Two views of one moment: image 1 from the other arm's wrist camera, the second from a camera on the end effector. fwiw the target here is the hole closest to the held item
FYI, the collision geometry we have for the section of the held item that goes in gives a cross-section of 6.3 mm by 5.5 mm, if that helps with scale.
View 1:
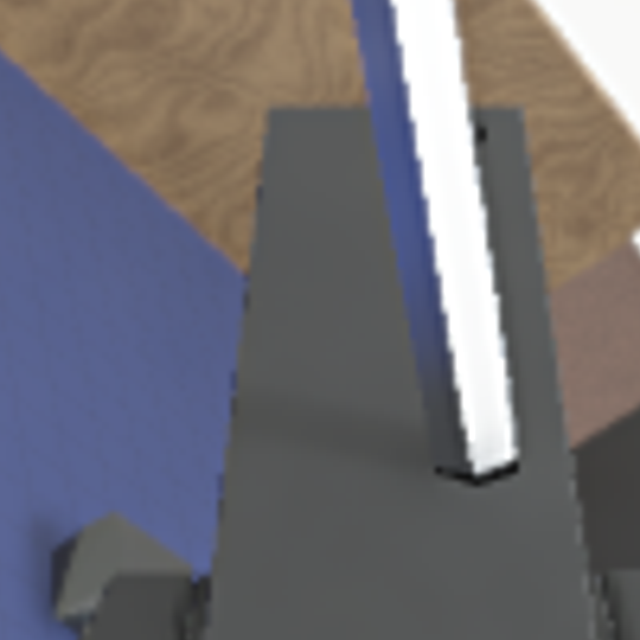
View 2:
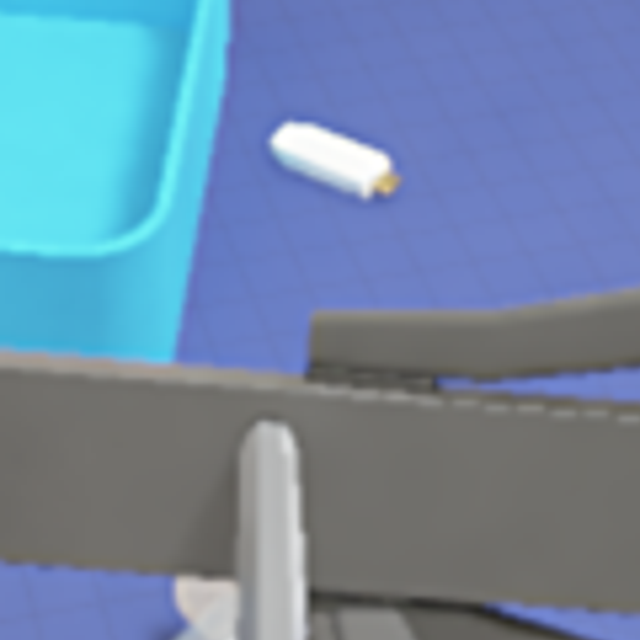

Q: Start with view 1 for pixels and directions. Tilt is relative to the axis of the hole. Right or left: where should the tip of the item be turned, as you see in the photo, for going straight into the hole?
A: left

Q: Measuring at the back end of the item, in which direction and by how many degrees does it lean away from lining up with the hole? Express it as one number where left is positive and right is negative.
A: +9°
